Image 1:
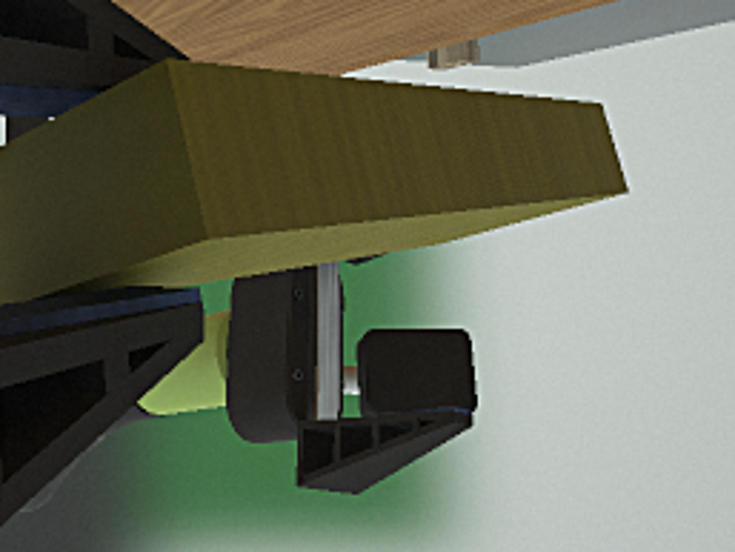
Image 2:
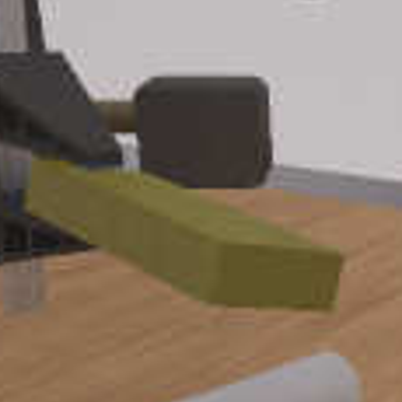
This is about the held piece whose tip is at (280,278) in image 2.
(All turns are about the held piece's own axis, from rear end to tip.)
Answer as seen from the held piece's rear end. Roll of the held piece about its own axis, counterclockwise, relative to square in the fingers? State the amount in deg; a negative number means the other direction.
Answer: 13
